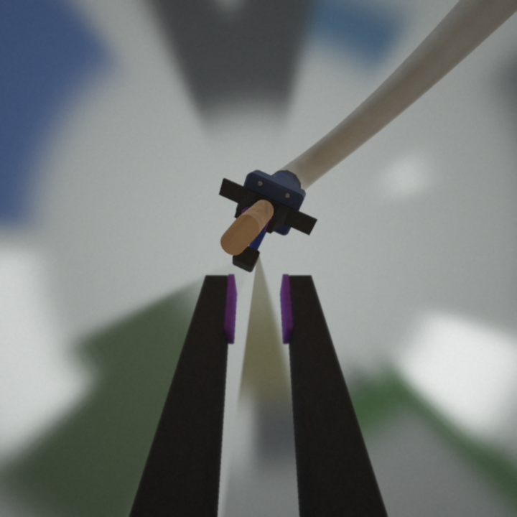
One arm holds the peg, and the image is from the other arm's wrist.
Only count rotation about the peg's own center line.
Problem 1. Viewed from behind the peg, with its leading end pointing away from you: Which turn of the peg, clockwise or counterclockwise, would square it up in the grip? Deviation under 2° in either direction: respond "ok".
Clockwise
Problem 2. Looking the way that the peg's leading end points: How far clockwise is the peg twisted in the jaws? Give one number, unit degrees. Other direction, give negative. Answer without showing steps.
-20
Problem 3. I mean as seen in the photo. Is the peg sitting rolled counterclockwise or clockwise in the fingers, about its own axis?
Clockwise
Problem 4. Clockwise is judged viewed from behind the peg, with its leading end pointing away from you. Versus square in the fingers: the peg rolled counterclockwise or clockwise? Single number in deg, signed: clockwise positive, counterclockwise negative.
-20
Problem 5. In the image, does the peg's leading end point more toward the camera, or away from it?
Toward
